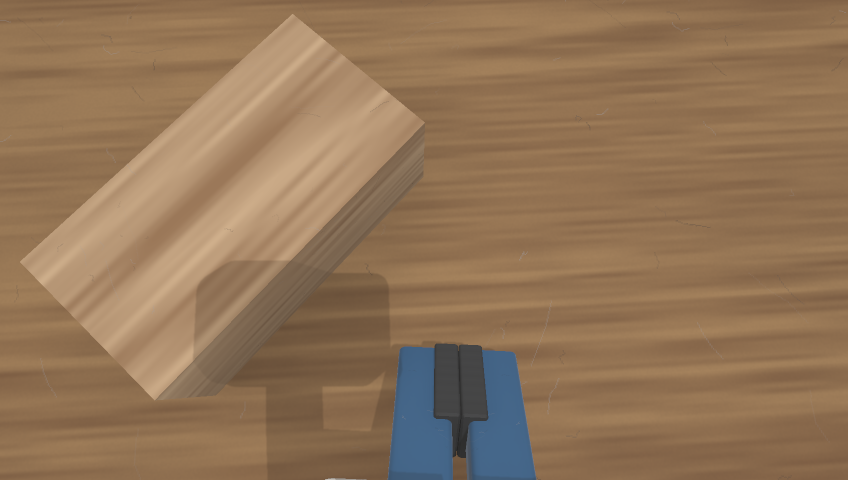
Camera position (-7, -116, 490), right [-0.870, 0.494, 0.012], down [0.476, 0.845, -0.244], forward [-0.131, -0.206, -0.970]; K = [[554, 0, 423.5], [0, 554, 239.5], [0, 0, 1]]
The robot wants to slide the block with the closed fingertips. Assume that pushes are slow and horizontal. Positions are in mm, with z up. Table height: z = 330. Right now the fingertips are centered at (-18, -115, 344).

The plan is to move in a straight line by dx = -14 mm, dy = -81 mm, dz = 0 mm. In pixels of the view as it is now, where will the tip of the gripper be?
(356, 93)

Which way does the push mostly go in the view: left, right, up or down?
up

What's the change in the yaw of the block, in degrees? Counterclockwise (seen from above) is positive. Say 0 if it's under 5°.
24
